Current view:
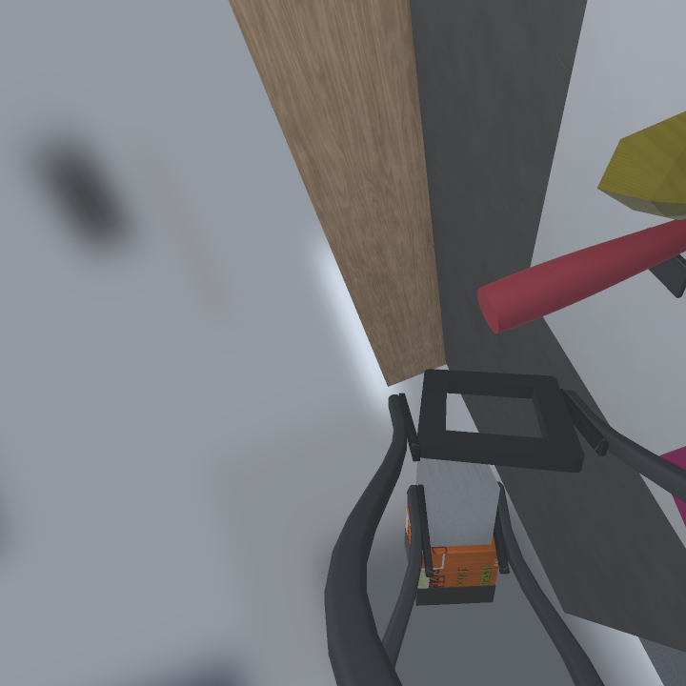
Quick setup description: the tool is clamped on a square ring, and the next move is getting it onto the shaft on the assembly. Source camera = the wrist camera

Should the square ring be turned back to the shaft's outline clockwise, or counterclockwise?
counterclockwise
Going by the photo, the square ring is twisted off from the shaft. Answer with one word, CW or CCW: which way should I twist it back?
CCW
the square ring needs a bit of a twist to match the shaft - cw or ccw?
ccw
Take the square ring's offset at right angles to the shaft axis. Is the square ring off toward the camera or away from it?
toward
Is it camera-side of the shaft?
Yes.
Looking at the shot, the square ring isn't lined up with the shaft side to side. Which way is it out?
Right
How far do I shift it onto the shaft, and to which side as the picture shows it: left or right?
10.3 mm to the left
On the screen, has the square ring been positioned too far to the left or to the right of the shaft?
It has been positioned too far to the right.
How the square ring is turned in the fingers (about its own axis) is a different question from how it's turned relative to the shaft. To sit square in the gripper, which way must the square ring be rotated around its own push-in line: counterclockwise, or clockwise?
It must be rotated counterclockwise, by 14 degrees.
